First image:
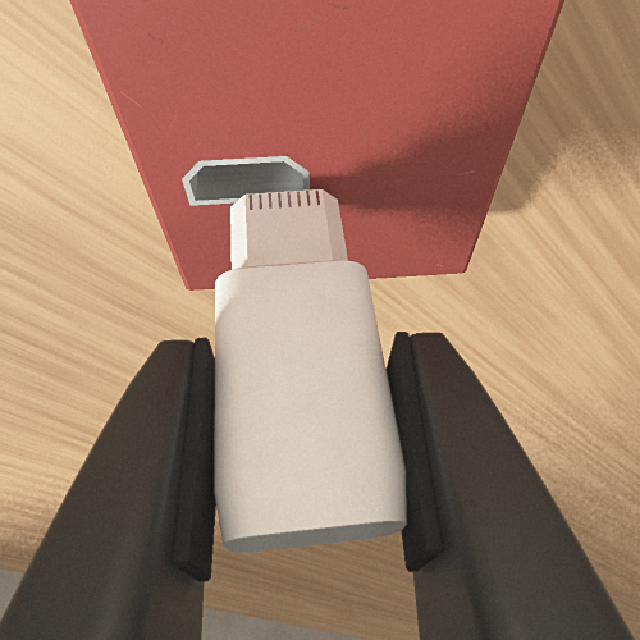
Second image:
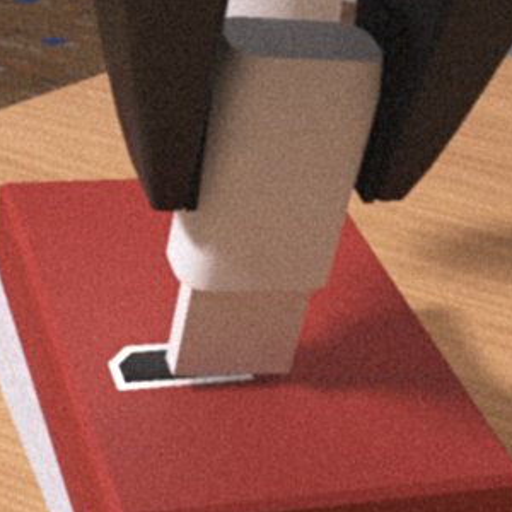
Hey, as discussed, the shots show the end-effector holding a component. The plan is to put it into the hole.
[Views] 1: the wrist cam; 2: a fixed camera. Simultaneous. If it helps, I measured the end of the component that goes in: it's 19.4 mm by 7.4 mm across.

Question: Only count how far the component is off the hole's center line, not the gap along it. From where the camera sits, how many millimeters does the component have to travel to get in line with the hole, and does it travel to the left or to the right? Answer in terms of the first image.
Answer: 6.7 mm, to the left
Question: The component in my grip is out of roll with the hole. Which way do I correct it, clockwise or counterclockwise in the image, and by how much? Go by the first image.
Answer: Counterclockwise, by 2°.
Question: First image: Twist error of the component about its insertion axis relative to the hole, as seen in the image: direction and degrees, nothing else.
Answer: clockwise 2°
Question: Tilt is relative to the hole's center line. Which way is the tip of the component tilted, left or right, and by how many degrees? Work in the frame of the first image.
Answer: Left, 2 degrees
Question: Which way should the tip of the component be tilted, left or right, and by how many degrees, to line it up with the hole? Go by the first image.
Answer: Right, 2 degrees
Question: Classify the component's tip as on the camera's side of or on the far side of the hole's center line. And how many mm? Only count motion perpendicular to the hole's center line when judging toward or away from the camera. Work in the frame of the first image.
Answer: far side, 3.0 mm
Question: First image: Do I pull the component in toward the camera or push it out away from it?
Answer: Pull it in toward the camera, 3.0 mm.
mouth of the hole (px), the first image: (246, 181)
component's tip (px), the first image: (284, 205)
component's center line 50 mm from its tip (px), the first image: (311, 490)
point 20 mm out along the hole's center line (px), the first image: (245, 270)
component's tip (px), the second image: (225, 360)
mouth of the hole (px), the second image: (178, 363)
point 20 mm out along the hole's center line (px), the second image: (194, 260)
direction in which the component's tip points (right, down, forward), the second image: [-0.18, 0.77, 0.61]
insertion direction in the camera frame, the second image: [-0.13, 0.78, 0.62]
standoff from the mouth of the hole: 2.9 mm
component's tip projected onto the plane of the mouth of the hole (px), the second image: (222, 375)
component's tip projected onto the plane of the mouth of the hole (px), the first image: (284, 193)
